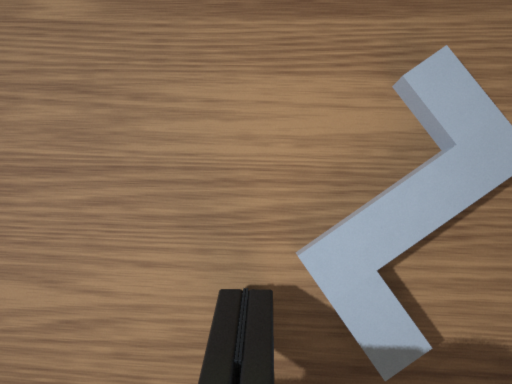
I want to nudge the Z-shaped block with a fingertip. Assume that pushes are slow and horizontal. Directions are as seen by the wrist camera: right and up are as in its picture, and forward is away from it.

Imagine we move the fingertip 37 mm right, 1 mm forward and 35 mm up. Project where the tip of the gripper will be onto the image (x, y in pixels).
(335, 221)

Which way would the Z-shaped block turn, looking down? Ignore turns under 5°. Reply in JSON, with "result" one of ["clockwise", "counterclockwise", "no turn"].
{"result": "clockwise"}
